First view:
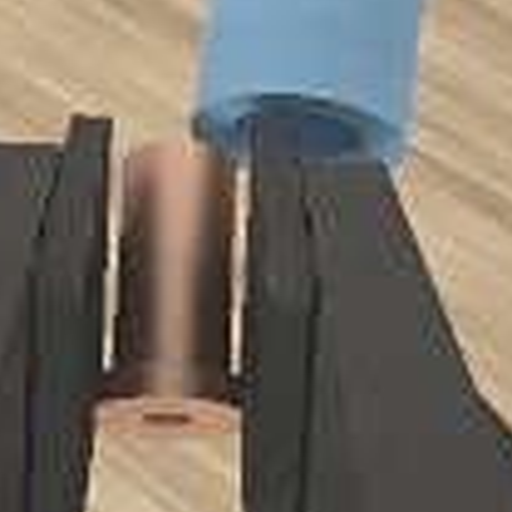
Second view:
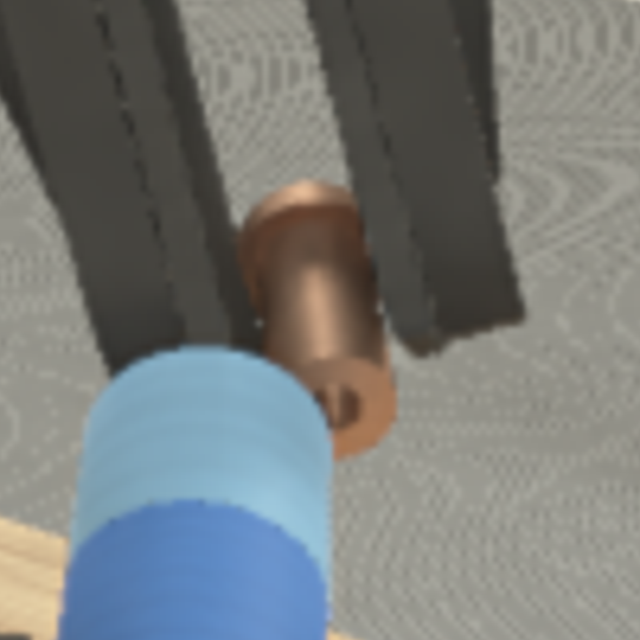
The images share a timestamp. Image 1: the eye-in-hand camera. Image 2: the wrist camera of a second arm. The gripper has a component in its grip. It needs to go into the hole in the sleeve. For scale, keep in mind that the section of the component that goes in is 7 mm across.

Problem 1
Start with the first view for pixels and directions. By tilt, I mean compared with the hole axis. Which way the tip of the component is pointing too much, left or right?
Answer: It points too much to the left.
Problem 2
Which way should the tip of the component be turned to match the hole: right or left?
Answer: Right
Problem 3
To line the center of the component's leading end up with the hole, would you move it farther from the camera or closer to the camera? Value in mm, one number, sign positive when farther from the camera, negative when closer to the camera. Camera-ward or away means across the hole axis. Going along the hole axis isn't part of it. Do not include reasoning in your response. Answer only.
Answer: -0.7
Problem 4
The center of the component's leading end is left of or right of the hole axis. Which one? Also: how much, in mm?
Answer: Left, 7.0 mm
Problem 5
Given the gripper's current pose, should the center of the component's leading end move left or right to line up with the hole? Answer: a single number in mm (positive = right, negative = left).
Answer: +7.0
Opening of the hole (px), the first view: (298, 140)
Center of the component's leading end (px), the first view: (180, 162)
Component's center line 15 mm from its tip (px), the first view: (169, 400)
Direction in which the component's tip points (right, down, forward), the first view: [0.02, -0.91, 0.41]
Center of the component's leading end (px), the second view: (334, 408)
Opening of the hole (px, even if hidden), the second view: (207, 449)
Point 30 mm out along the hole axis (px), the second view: (231, 161)
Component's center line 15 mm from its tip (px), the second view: (313, 261)
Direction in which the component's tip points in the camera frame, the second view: [0.09, 0.65, -0.76]
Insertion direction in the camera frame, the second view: [-0.01, 0.66, -0.75]
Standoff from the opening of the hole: 2.3 mm
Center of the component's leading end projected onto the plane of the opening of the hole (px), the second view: (334, 433)
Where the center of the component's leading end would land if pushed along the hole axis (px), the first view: (186, 129)
